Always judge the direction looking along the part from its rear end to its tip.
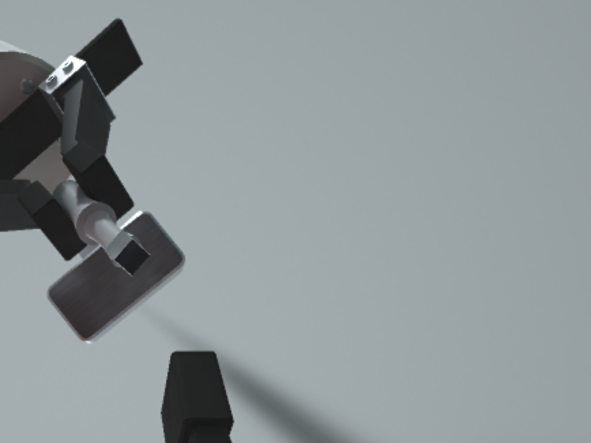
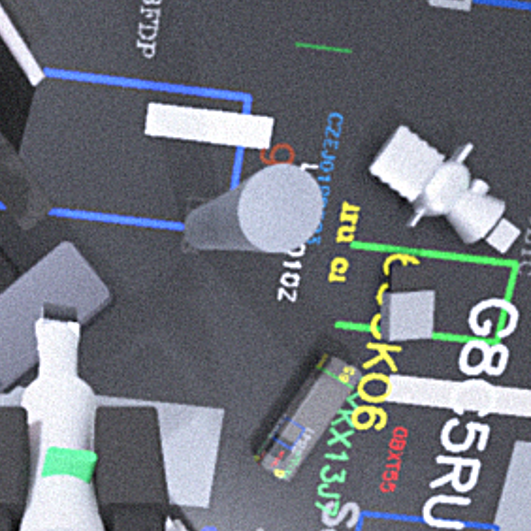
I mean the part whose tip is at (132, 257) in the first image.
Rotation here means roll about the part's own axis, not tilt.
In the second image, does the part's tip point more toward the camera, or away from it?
Away

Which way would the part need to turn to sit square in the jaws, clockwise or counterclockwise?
Counterclockwise

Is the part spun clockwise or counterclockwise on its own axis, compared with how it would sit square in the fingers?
Clockwise
